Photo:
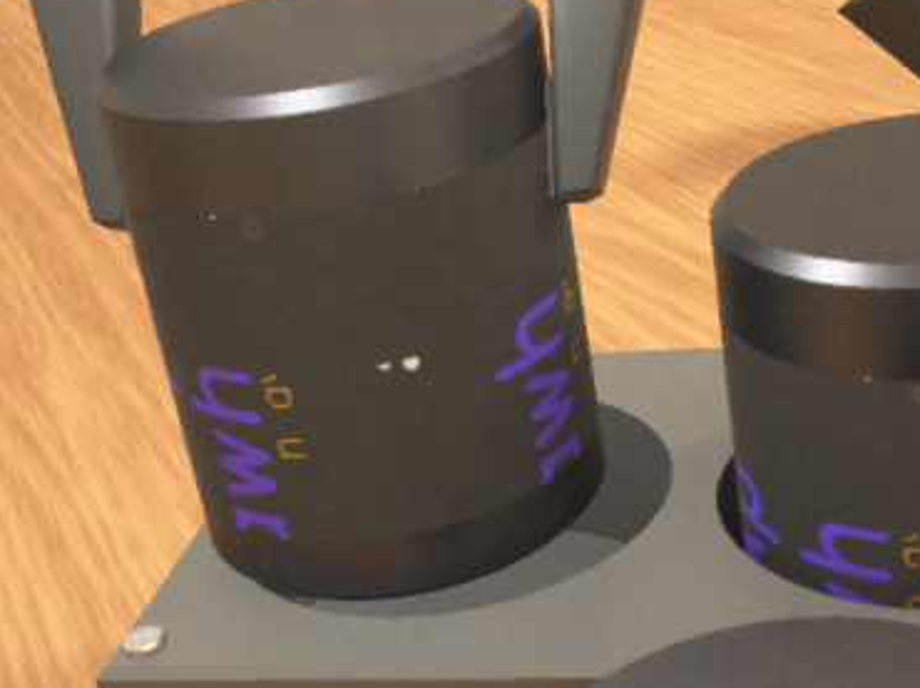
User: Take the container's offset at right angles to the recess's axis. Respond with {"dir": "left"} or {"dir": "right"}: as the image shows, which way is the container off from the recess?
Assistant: {"dir": "left"}
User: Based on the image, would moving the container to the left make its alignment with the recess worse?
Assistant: Yes
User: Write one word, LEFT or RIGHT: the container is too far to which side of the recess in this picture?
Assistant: LEFT
